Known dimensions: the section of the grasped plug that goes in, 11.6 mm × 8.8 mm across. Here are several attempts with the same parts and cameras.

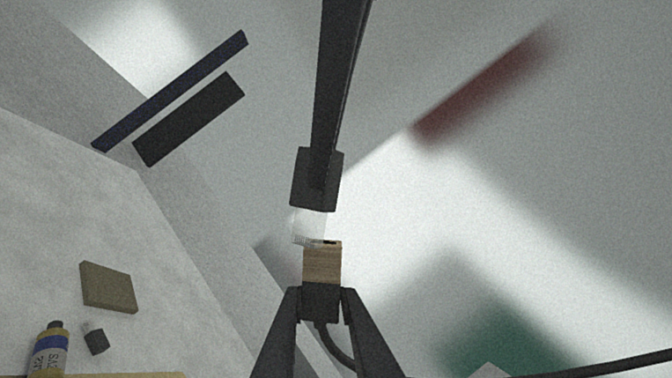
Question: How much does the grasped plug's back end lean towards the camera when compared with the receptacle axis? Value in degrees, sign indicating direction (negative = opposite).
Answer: -1
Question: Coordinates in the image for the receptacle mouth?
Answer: [323, 242]
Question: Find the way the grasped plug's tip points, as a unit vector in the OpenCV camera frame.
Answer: [-0.16, 0.99, 0.06]
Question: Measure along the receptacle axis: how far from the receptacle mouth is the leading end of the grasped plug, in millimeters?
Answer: 1.2 mm

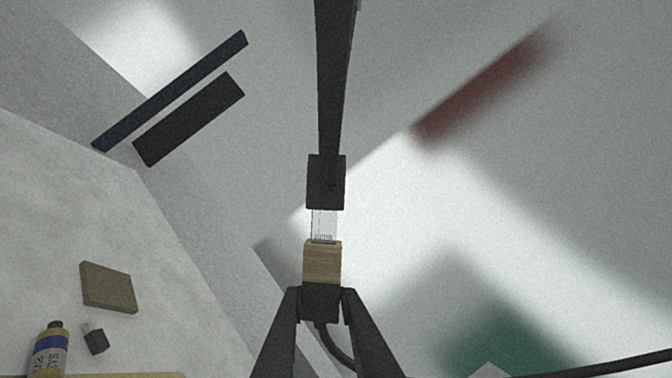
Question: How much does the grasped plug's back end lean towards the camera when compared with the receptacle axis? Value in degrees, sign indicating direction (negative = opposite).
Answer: 0
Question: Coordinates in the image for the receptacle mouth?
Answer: [323, 242]
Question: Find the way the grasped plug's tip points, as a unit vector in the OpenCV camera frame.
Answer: [-0.04, 1.00, 0.06]
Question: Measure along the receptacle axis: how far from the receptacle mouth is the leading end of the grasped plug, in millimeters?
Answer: 0.2 mm

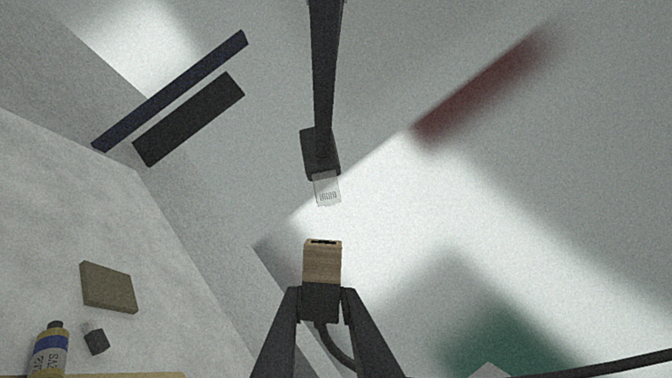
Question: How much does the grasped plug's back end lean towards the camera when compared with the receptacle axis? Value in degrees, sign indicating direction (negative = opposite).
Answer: -23
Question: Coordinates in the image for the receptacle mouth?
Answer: [323, 242]
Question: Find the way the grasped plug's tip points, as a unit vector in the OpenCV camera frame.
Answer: [0.14, 0.93, -0.35]
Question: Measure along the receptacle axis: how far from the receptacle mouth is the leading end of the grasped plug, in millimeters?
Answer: 17.9 mm

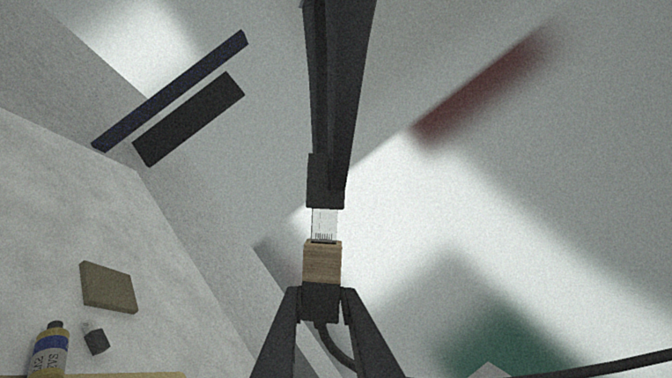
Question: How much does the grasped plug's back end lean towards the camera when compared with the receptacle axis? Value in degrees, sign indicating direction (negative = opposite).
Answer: 0
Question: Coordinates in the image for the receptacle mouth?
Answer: [323, 242]
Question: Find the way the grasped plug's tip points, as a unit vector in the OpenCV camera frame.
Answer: [-0.04, 1.00, 0.06]
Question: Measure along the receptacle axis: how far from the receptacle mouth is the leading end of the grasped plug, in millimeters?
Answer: 0.7 mm

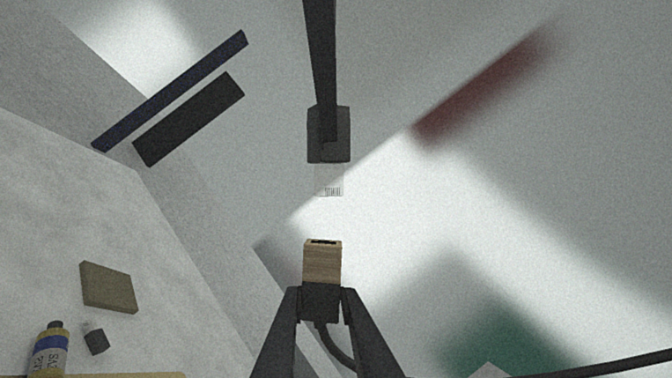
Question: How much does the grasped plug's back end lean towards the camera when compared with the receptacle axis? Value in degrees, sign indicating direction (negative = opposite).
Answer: 0
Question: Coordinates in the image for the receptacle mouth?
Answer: [323, 242]
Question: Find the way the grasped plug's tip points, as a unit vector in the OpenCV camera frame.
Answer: [0.01, 1.00, 0.05]
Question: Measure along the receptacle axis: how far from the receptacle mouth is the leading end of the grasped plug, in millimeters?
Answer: 21.1 mm

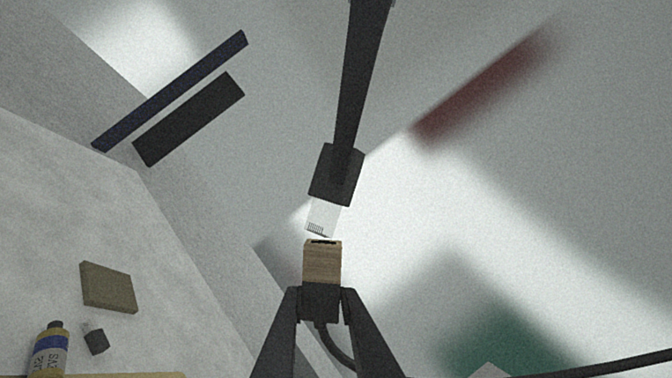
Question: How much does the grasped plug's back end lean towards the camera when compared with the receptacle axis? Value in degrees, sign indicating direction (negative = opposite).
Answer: -2
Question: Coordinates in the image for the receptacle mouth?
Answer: [323, 242]
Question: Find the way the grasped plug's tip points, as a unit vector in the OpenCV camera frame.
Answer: [-0.30, 0.95, 0.06]
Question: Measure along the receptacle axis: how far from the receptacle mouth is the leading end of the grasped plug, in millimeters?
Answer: 4.5 mm

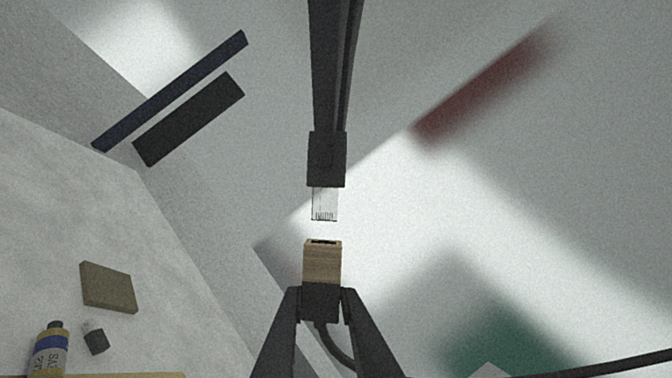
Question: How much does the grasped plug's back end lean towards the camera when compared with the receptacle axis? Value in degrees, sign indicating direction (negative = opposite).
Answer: 0
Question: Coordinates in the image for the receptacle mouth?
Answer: [323, 242]
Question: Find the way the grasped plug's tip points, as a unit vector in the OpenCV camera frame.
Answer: [-0.04, 1.00, 0.06]
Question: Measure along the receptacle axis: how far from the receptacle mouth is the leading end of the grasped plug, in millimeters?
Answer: 10.0 mm
